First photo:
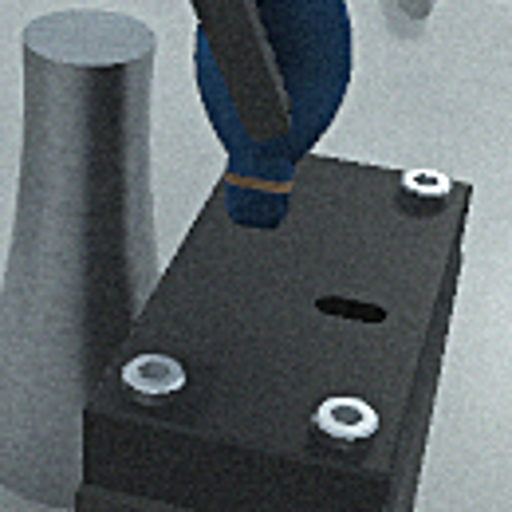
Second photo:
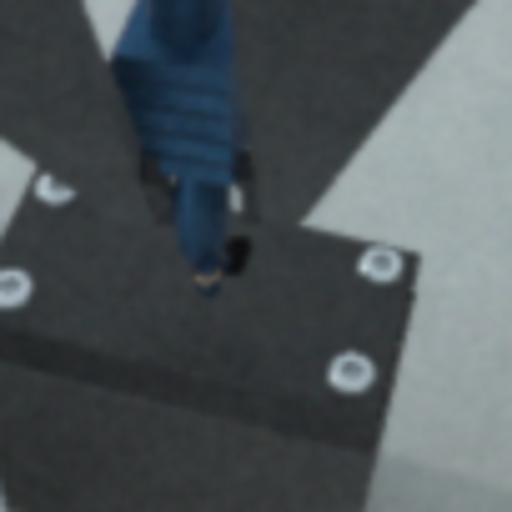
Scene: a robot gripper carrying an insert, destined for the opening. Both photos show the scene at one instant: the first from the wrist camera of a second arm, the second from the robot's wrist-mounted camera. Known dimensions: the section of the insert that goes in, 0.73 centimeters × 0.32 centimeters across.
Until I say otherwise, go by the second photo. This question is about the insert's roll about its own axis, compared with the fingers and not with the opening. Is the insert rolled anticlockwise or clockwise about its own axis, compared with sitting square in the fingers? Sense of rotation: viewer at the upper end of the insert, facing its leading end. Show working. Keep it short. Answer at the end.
Across its leading end, its midline runs from (204, 282) to (220, 285)
Square in the fingers, that would run from (204, 283) to (221, 283)
So it's rolled about 13° clockwise
Answer: clockwise
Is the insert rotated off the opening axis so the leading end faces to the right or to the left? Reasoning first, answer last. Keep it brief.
Leading end at (212, 283)
30 mm back along its center line: (198, 133)
If it were straight, that would be at (215, 135)
The difference has a component of 17.8 px to the left
At about 8.38 px/mm, that's 17.8 / 8.38 = 2.1 mm
Its upper end leans asin(2.1 / 30) = 4° that way, so its leading end points to the right
Answer: right
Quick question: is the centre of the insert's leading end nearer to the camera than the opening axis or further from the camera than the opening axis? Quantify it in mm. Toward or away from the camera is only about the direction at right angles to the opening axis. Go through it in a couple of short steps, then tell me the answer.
The second photo: leading end at (212, 283), opening at (236, 255)
The first photo: leading end at (254, 223), opening at (351, 309)
Let g be the gap along the axis, d the offset away from the second photo's camera, and s the offset to the right in the second photo
s ≈ -3.2 mm
In the second photo it looks -4.0 mm out along the axis: 0.61 g + 0.79 d + 0.01 s = -4.0
In the first photo it looks 7.7 mm out along the axis: 0.83 g + 0.08 d - 0.55 s = 7.7
Solving: g = 8.3 mm, d = -11.4 mm
Answer: 11.4 mm nearer
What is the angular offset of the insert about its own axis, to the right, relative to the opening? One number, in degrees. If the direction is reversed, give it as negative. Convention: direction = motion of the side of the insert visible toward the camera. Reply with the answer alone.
1
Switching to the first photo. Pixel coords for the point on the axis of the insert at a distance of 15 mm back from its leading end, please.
(268, 94)
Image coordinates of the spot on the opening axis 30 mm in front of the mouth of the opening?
(388, 58)
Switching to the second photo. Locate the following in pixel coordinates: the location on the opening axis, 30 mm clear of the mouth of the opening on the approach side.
(242, 114)
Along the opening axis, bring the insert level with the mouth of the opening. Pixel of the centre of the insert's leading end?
(212, 317)
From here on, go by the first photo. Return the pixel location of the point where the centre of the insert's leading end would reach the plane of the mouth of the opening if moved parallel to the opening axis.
(248, 285)
